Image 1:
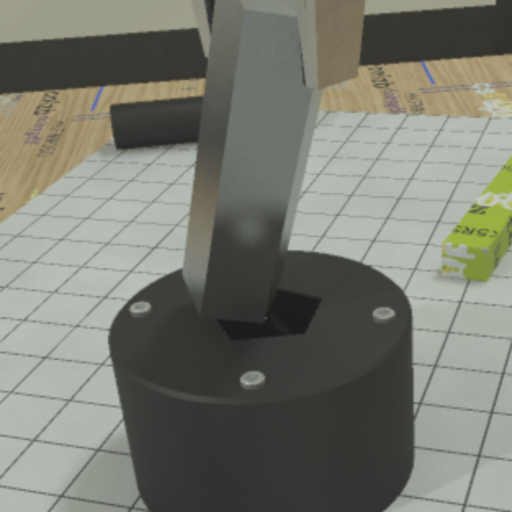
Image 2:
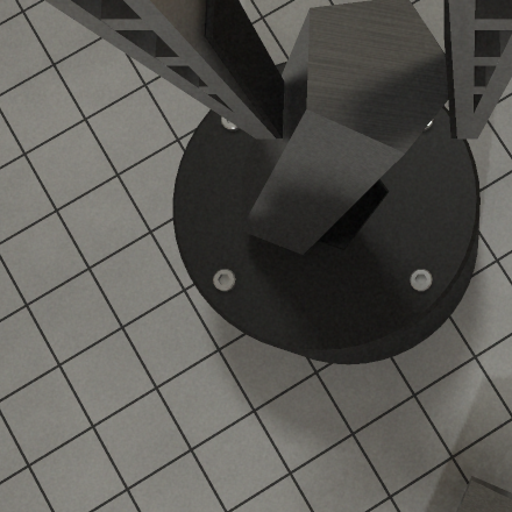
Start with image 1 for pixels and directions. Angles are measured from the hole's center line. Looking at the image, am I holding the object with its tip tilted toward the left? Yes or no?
Yes
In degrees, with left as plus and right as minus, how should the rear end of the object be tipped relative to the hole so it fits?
+12°
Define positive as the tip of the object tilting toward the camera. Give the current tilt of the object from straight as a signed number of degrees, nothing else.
-18
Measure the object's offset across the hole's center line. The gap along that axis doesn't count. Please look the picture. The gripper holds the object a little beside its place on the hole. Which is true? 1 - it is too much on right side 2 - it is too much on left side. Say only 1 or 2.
2
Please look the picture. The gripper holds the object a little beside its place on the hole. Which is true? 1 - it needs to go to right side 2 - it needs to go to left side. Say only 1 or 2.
1
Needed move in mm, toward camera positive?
5.3 mm
